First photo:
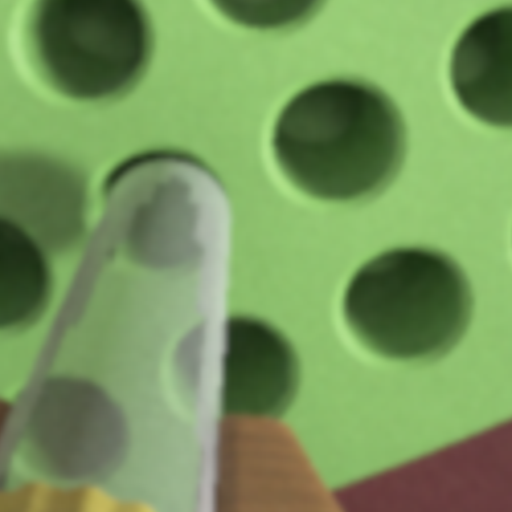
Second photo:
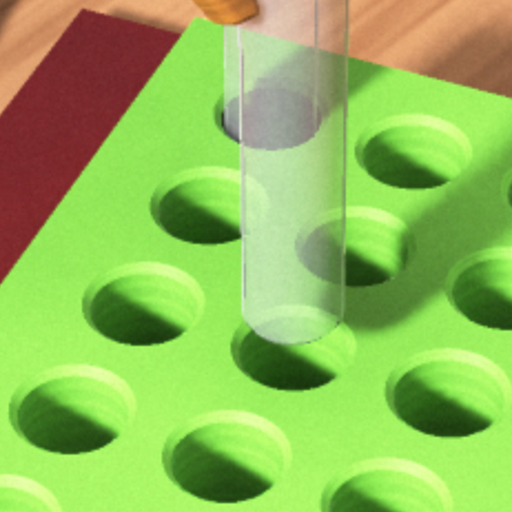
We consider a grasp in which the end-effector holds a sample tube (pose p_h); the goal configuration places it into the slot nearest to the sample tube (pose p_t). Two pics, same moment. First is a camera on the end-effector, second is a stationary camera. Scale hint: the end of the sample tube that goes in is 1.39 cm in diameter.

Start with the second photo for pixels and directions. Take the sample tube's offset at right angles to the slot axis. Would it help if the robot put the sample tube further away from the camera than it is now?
Yes

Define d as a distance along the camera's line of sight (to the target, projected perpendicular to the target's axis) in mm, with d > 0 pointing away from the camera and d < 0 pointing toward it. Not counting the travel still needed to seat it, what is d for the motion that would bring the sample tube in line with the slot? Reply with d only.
2.6

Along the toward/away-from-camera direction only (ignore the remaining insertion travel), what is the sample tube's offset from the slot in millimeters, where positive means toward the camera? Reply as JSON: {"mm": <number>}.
{"mm": 2.6}
